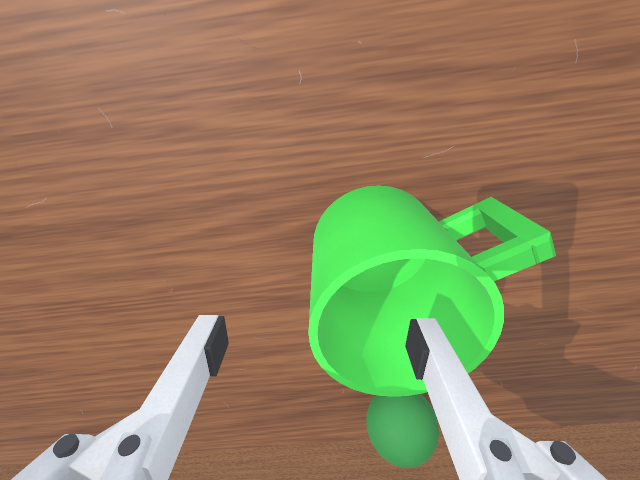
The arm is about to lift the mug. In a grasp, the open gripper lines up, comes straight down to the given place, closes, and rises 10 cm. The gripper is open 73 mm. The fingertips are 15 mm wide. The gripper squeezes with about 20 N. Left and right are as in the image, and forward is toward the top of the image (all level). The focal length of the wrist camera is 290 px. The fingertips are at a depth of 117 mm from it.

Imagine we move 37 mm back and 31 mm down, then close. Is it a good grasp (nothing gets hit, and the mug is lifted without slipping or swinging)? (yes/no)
no

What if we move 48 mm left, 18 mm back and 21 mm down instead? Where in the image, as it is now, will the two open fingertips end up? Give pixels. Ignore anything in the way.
(148, 326) and (295, 328)

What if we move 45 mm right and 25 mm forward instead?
(339, 277) and (538, 280)
